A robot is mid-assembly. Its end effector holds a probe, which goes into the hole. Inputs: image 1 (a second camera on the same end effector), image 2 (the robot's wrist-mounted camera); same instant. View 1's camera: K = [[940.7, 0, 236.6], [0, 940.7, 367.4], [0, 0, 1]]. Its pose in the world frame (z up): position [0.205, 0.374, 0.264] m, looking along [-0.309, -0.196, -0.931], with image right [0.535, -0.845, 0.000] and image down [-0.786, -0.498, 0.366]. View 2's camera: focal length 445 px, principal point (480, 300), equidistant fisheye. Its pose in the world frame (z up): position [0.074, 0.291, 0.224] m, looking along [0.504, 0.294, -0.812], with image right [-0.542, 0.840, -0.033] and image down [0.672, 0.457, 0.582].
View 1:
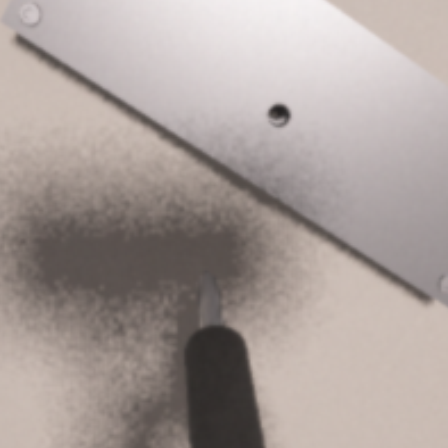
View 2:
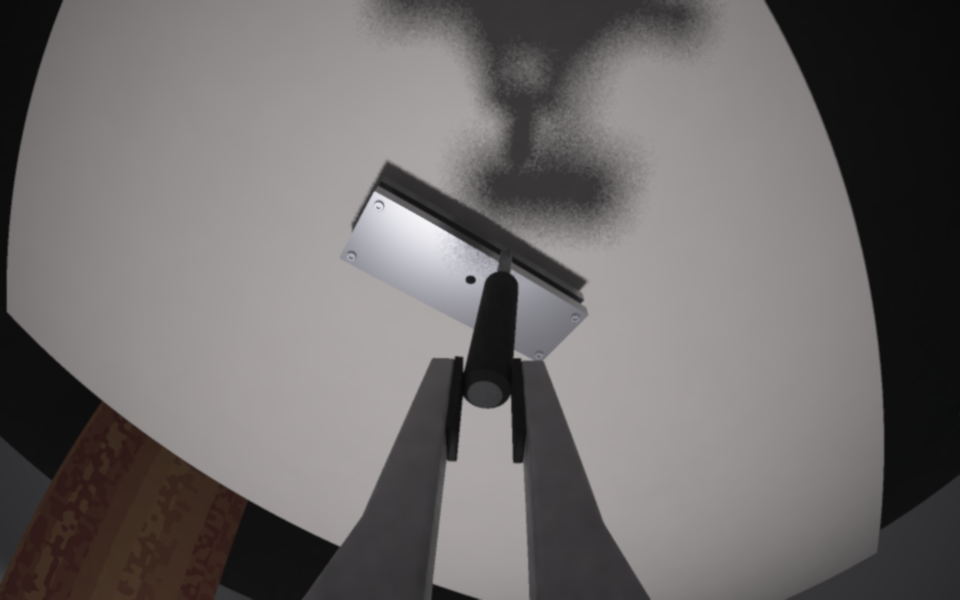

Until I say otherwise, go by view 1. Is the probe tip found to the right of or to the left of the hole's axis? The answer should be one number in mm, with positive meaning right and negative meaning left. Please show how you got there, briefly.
Tip at (206, 271), hole at (279, 115)
Gap along the axis ≈ 24.0 mm
Pushed straight in, it lands at (209, 246)
Its miss has a component of 69.6 px left
Scale that way ≈ 3.98 px/mm
Offset = 69.6 / 3.98 = 17.5 mm
=> -17.5

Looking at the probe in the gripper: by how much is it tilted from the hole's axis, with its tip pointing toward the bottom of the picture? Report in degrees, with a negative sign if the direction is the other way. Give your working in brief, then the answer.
Tip at (206, 271)
50 mm back along its center line: (219, 379)
If it were straight, that would be at (198, 345)
The difference has a component of 35.0 px toward the bottom of the picture
At about 5.01 px/mm, that's 35.0 / 5.01 = 7.0 mm
Its tail end leans asin(7.0 / 50) = 8° that way, so its tip points toward the top of the picture
=> -8

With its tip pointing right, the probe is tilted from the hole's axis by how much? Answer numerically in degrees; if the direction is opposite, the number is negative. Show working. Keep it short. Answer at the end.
Tip at (206, 271)
50 mm back along its center line: (219, 379)
If it were straight, that would be at (198, 345)
The difference has a component of 20.6 px right
At about 5.37 px/mm, that's 20.6 / 5.37 = 3.8 mm
Its tail end leans asin(3.8 / 50) = 4° that way, so its tip points left
=> -4

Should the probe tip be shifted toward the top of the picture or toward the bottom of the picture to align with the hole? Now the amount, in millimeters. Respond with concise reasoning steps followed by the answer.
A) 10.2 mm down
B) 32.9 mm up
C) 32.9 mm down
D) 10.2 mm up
Tip at (206, 271), hole at (279, 115)
Gap along the axis ≈ 24.0 mm
Pushed straight in, it lands at (209, 246)
Its miss has a component of 131.2 px toward the bottom of the picture
Scale that way ≈ 3.99 px/mm
Offset = 131.2 / 3.99 = 32.9 mm
=> B
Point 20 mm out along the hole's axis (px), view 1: (282, 125)
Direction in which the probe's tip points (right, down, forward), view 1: [-0.08, -0.49, 0.87]
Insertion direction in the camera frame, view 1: [0.00, -0.37, 0.93]
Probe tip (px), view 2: (507, 248)
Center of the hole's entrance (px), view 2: (470, 279)
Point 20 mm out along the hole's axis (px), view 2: (468, 301)
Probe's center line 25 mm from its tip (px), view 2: (503, 270)
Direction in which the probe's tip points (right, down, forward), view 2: [0.11, -0.46, 0.88]
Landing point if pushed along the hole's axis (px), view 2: (506, 224)
